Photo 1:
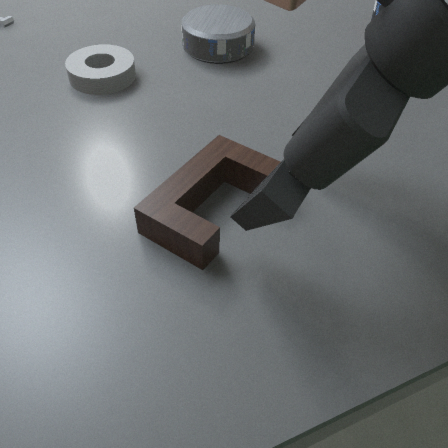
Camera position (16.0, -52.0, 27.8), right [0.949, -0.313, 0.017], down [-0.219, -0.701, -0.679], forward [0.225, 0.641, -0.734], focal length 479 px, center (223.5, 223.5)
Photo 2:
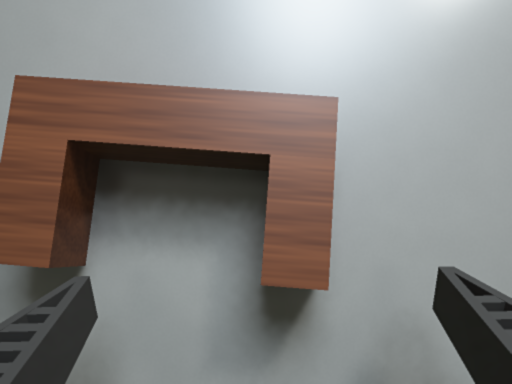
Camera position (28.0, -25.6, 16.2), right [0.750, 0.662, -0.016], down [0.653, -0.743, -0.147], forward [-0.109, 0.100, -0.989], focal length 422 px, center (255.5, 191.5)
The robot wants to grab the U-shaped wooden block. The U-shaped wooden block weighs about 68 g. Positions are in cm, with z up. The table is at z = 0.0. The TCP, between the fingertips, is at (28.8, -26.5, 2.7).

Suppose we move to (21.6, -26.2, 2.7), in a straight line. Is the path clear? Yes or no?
No

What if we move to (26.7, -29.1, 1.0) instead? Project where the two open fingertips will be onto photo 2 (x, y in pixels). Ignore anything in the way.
(18, 308) and (320, 300)
